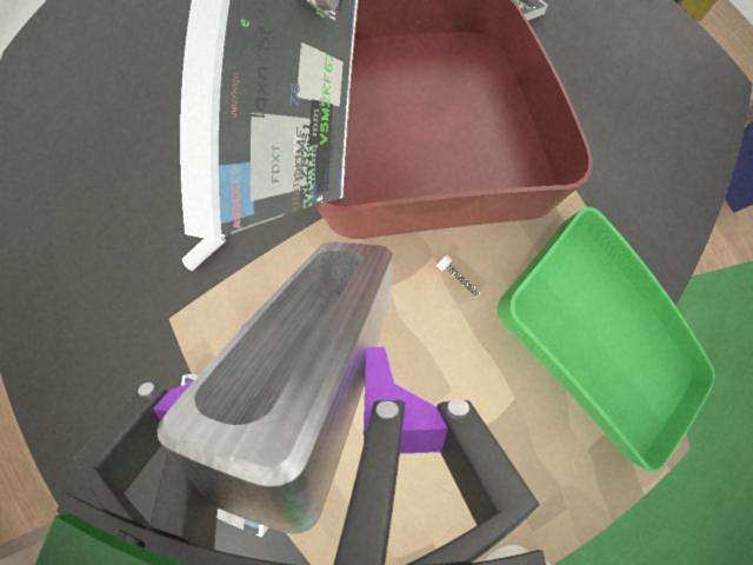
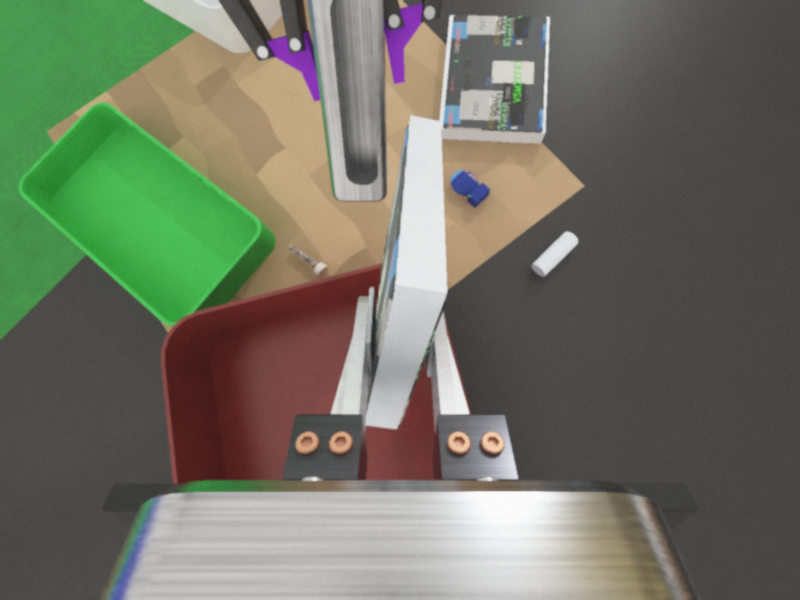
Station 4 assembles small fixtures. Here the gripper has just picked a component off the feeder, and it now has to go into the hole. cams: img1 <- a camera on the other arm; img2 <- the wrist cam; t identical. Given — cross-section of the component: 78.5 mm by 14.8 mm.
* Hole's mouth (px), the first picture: (301, 305)
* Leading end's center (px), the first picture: (280, 209)
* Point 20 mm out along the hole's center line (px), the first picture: (294, 230)
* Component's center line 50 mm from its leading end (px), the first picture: (286, 72)
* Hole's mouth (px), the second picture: (357, 103)
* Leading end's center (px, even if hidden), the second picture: (408, 198)
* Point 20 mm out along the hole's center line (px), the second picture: (353, 119)
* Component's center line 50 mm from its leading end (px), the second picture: (403, 265)
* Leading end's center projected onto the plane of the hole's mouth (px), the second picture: (408, 183)
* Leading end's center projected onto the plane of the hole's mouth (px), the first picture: (284, 247)
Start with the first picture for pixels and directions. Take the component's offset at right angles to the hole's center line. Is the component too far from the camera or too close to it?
Too far from the camera, by 45.9 mm.
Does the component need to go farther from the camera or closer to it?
Closer to the camera, by 45.9 mm.
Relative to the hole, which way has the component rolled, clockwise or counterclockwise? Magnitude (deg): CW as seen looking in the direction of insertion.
Clockwise, 9.8°
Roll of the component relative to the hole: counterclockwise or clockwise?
Clockwise
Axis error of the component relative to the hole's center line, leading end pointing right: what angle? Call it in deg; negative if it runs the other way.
-4.1
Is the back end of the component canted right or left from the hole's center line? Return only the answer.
Right
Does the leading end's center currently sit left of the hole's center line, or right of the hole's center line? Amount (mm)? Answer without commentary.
Left, 3.4 mm
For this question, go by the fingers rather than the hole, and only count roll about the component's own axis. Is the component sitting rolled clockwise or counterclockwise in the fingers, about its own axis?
Clockwise
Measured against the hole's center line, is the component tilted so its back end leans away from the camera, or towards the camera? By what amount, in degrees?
Away, 1.3°
